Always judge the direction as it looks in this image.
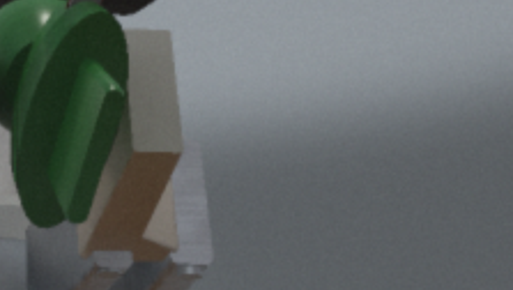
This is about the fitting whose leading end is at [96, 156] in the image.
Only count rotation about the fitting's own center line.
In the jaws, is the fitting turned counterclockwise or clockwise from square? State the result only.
Clockwise
